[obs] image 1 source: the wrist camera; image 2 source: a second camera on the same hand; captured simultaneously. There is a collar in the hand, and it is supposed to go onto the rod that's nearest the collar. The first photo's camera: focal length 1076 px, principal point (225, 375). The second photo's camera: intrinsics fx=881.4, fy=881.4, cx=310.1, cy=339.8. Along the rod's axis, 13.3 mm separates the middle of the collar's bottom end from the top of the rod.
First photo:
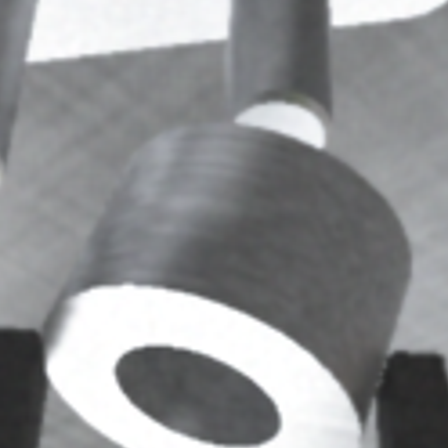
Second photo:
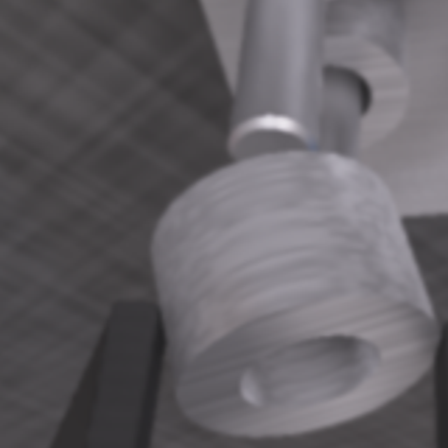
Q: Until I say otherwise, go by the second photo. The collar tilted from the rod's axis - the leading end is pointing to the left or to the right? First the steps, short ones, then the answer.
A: Leading end at (274, 236)
10 mm back along its center line: (292, 304)
If it were straight, that would be at (268, 305)
The difference has a component of 23.9 px to the right
At about 8.69 px/mm, that's 23.9 / 8.69 = 2.8 mm
Its tail end leans asin(2.8 / 10) = 16° that way, so its leading end points to the left
Answer: Left
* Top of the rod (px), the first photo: (276, 138)
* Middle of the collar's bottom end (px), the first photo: (262, 238)
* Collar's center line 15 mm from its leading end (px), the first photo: (212, 360)
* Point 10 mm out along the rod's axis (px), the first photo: (274, 212)
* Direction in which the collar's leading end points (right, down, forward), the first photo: [0.32, -0.80, 0.52]
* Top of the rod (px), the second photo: (272, 154)
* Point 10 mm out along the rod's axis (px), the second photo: (267, 215)
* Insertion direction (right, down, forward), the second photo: [0.05, -0.85, 0.52]
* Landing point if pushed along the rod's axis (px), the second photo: (281, 155)
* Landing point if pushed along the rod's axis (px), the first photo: (265, 137)

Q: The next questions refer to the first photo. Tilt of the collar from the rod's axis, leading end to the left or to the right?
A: Right

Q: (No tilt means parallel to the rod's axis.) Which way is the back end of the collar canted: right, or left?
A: It's canted left.
